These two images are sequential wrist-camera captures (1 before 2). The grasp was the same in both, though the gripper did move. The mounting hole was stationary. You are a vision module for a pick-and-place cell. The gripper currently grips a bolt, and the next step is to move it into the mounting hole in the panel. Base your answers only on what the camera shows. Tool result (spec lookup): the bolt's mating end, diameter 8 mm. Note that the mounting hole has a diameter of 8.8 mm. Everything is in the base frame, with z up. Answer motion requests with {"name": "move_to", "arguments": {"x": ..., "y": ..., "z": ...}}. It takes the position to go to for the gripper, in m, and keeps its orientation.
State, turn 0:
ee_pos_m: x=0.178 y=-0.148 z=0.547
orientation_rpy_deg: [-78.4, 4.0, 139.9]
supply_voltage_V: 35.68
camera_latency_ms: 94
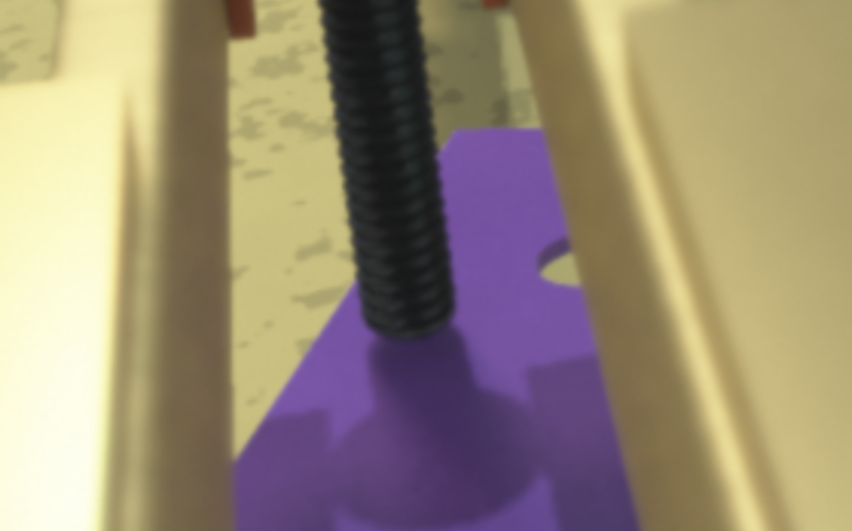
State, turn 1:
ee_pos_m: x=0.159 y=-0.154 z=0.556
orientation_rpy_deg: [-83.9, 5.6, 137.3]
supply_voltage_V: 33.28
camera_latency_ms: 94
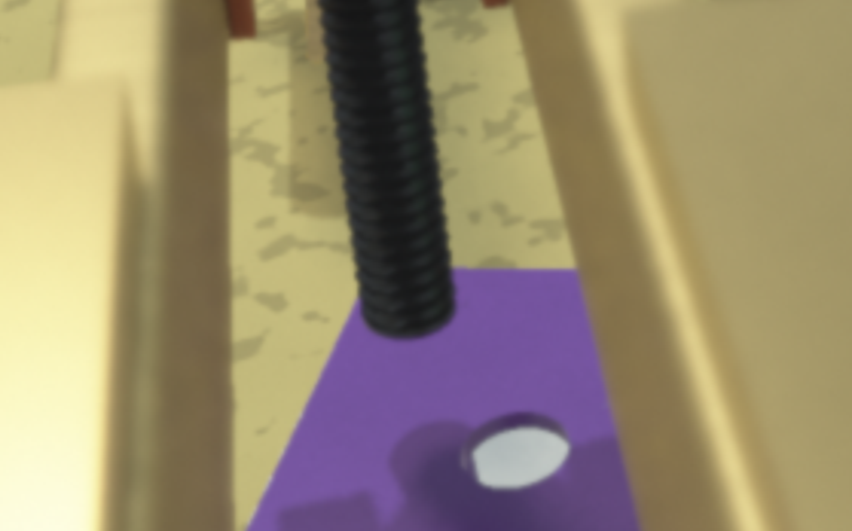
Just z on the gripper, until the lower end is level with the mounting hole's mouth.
{"name": "move_to", "arguments": {"x": 0.159, "y": -0.154, "z": 0.544}}
